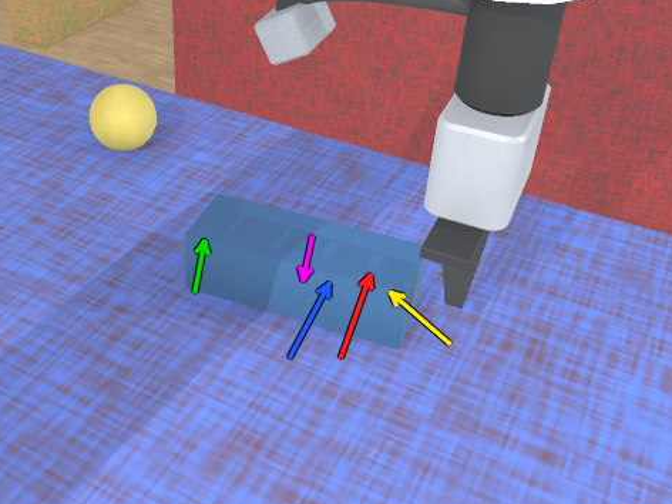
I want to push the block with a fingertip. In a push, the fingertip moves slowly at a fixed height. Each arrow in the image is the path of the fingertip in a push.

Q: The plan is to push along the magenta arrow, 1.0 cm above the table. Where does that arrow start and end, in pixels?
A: From [312, 236] to [303, 280]

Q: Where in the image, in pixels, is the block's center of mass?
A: [303, 267]

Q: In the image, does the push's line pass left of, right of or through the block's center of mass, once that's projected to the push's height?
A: Through it

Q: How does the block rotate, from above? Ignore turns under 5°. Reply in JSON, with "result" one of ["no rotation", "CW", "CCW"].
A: {"result": "no rotation"}
